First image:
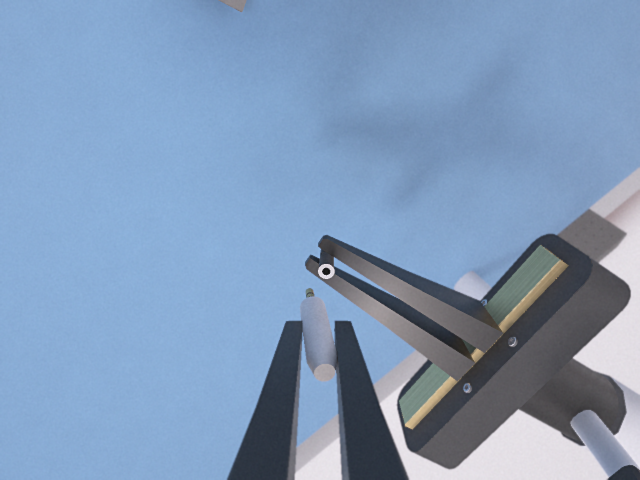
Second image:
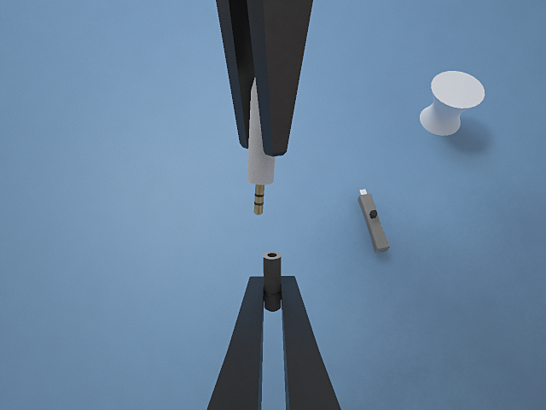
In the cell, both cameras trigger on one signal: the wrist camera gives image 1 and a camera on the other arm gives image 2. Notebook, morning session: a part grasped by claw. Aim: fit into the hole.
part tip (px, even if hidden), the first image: (309, 291)
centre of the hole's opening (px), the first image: (326, 271)
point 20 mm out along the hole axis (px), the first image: (325, 292)
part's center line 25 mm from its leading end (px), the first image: (315, 322)
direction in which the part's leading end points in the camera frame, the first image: [-0.11, -0.35, 0.93]
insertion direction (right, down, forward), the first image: [0.04, -0.35, 0.94]
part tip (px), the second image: (258, 213)
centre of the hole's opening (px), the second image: (272, 255)
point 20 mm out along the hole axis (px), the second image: (271, 206)
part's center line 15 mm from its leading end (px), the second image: (260, 177)
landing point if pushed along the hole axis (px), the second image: (259, 250)
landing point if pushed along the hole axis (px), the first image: (311, 275)

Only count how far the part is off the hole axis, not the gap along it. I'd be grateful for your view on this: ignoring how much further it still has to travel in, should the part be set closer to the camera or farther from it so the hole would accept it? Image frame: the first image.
closer

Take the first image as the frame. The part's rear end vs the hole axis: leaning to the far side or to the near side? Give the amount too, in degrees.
0.9° to the near side

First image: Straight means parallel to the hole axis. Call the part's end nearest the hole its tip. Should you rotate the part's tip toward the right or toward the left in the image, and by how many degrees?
Toward the right, 8.4°

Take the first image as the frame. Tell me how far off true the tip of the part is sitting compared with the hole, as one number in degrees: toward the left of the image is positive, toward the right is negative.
8.4°

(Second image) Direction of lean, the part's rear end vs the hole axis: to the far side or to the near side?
near side

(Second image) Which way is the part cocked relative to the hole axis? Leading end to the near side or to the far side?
far side
